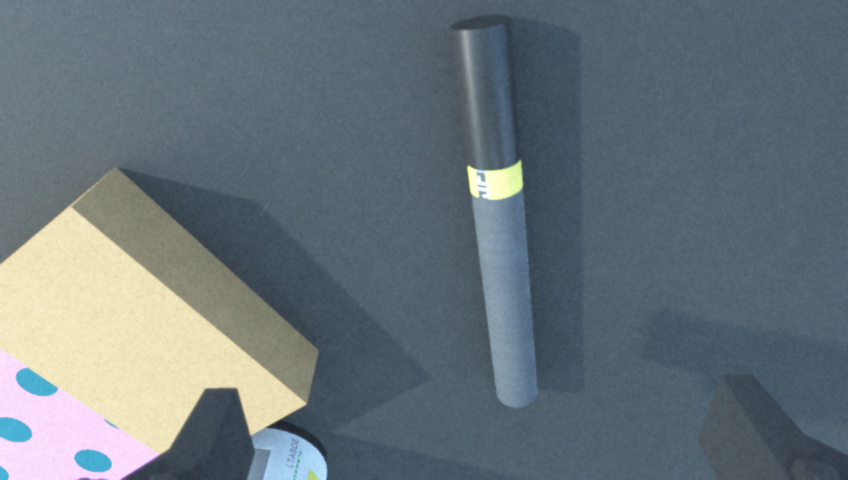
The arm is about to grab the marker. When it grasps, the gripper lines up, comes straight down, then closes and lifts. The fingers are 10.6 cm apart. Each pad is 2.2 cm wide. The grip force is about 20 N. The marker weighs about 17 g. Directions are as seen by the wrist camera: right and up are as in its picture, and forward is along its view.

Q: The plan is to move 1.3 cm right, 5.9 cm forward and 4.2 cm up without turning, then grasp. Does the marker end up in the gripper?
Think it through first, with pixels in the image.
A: Open fingertips: (341, 240) and (657, 232)
Their height above the table: 0.5 cm
Way in: clear.
The fingers overlap it by 1.1 cm from their tips.
Width at the pads: 1.8 cm
Once gripped, the pads press on it head-on.
Weight: about 17 g
Center of mass: (502, 241), 0.0 cm horizontally from the middle of where it's gripped
The pads can hold that.
Answer: Yes

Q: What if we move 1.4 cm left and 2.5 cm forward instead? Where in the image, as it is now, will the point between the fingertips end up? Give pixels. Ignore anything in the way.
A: (416, 387)

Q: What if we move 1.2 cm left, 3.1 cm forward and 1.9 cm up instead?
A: (423, 315)

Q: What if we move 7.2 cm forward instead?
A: (457, 352)

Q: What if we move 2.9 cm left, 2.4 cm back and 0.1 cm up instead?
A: (331, 452)

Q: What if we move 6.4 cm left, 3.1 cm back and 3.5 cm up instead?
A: (125, 271)

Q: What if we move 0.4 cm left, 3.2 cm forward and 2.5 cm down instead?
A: (452, 467)

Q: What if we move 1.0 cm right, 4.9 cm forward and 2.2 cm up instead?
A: (493, 298)
